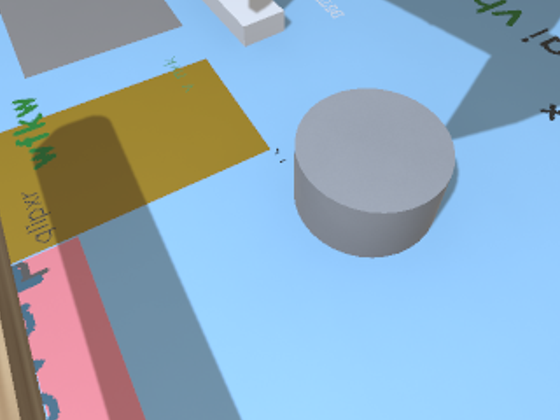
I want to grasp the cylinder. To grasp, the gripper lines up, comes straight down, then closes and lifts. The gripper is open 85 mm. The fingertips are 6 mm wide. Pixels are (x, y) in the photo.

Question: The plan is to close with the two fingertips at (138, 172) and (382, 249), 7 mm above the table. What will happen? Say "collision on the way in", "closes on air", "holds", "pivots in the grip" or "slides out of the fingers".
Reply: collision on the way in
